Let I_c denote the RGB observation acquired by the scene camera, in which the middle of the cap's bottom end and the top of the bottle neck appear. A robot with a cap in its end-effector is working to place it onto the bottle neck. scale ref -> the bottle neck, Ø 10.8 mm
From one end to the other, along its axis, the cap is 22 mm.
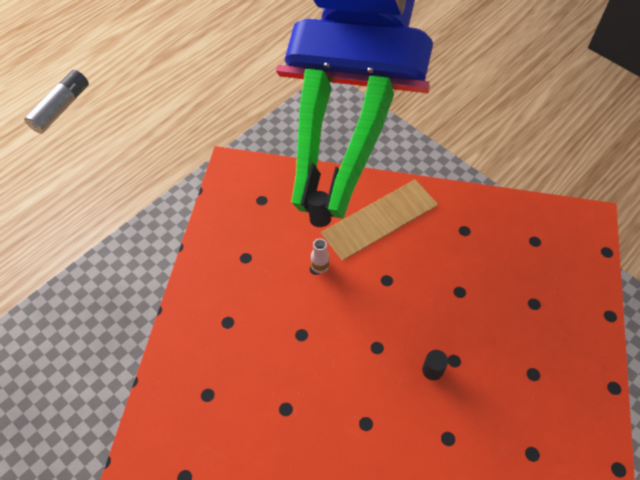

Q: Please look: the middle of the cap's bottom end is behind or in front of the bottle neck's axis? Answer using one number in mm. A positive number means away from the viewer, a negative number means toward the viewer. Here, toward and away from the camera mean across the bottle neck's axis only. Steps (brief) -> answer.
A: Leading end at (320, 219), bottle neck at (320, 244)
Gap along the axis ≈ 31.9 mm
Pushed straight on, it lands at (320, 241)
Its miss has a component of 2.5 px away from the viewer
Scale that way ≈ 1.09 px/mm
Offset = 2.5 / 1.09 = 2.3 mm
=> 2.3

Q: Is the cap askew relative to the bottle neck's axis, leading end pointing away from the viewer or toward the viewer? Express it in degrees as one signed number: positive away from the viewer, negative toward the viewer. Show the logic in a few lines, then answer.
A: Leading end at (320, 219)
20 mm back along its center line: (318, 200)
If it were straight, that would be at (320, 204)
The difference has a component of 5.2 px away from the viewer
At about 1.14 px/mm, that's 5.2 / 1.14 = 4.6 mm
Its back end leans asin(4.6 / 20) = 13° that way, so its leading end points toward the viewer
=> -13

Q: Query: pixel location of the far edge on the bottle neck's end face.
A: (320, 238)

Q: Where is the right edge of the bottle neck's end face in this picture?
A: (326, 244)

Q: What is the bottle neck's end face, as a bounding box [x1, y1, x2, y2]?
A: [313, 238, 326, 250]

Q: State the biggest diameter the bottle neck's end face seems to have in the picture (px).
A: 14

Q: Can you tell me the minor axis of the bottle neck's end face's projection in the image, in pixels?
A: 12

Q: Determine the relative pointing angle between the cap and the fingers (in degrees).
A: 60

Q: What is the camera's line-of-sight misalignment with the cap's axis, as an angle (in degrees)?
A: 46

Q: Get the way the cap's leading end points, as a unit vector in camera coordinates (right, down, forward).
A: [0.08, 0.70, 0.71]

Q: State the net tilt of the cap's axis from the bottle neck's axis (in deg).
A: 14
